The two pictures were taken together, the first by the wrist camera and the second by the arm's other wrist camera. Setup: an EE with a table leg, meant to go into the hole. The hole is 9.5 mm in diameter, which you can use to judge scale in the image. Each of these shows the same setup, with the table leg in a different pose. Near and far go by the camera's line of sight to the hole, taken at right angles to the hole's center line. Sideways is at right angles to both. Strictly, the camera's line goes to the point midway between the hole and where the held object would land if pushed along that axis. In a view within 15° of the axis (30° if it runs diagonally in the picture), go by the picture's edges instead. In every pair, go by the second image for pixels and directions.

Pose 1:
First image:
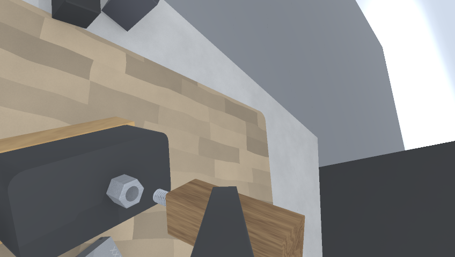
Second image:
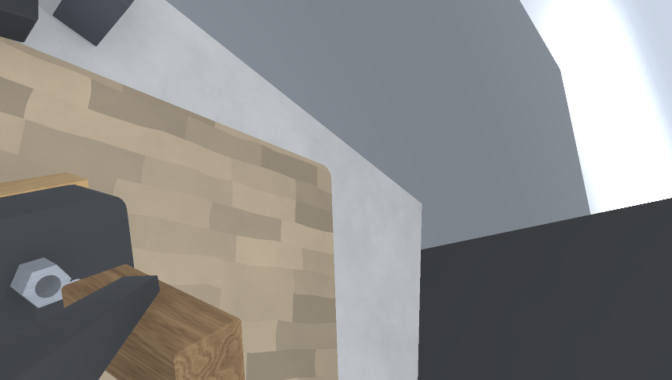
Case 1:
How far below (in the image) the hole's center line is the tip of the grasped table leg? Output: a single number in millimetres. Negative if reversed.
-4

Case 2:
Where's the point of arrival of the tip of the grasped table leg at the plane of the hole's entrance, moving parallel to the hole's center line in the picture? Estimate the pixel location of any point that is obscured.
(51, 274)

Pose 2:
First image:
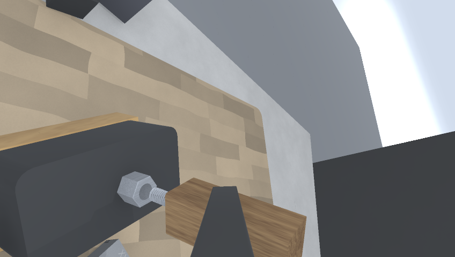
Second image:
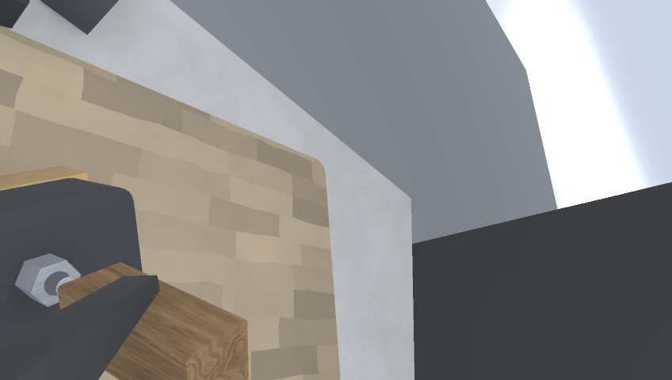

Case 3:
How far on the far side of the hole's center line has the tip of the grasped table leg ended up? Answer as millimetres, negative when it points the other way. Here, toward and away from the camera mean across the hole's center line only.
0

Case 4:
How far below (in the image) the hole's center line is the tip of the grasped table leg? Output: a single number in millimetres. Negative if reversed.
0

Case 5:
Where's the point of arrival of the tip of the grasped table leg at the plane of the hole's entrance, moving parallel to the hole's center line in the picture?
(57, 282)

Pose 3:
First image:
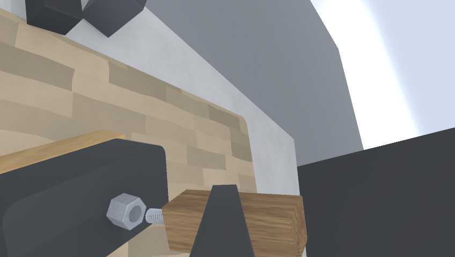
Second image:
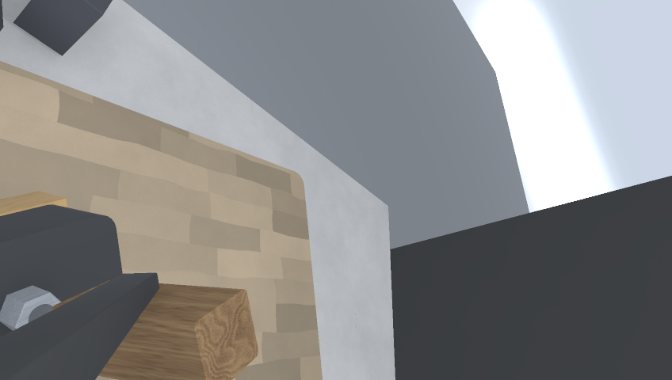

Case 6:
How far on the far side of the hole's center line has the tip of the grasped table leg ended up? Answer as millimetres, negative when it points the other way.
-1

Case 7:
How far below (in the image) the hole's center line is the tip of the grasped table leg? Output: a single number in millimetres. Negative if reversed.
-2

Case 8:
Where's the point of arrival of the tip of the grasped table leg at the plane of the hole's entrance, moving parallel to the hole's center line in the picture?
(41, 311)
